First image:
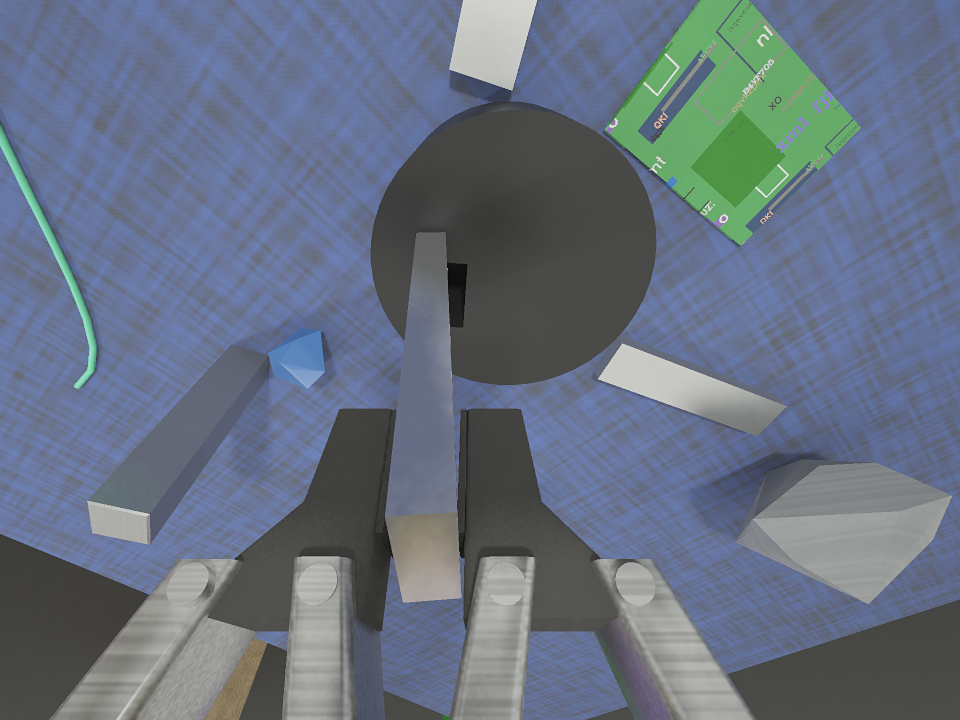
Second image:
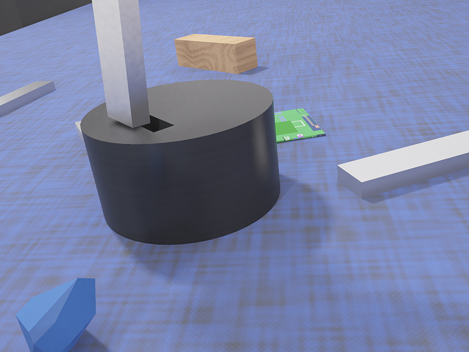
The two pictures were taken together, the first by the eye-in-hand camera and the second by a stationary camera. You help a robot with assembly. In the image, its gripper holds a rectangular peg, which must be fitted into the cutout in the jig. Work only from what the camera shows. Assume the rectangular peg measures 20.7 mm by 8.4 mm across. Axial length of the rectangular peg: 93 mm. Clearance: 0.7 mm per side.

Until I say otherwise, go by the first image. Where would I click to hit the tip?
[433, 266]
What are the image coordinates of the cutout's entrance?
[449, 296]
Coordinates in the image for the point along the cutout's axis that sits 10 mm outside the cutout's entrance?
[448, 310]
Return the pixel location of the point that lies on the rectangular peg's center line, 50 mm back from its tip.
[431, 365]
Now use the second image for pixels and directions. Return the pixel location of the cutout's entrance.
[151, 123]
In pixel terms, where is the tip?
[128, 119]
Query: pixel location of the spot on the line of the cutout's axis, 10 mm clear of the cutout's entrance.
[146, 99]
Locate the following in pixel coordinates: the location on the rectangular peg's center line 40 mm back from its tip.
[117, 21]
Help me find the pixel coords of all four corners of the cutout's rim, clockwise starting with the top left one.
[129, 120], [149, 114], [174, 125], [153, 132]
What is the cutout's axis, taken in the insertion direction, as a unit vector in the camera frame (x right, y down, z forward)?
[0.11, 0.89, 0.44]
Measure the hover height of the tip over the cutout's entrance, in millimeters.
1.0 mm
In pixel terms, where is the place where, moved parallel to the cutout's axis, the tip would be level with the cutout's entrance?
[129, 121]
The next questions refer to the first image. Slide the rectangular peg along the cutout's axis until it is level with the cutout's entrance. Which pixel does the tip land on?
[433, 264]
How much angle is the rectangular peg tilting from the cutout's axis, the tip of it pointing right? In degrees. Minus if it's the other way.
-5
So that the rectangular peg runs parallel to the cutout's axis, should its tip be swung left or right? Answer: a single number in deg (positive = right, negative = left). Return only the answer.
5
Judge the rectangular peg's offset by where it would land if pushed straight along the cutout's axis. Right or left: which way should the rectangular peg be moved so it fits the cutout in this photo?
right
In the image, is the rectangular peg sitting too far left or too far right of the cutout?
Left
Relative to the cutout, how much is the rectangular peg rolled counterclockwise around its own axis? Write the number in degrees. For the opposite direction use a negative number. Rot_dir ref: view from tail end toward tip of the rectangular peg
5
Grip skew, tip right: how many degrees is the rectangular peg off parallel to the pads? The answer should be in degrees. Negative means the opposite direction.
-4
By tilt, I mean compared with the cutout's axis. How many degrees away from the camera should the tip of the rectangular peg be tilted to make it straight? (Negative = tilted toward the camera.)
2°
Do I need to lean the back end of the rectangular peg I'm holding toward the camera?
Yes.
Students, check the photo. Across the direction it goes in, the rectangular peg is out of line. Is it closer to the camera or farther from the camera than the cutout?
Closer
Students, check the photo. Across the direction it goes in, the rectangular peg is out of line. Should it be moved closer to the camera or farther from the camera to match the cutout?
Farther
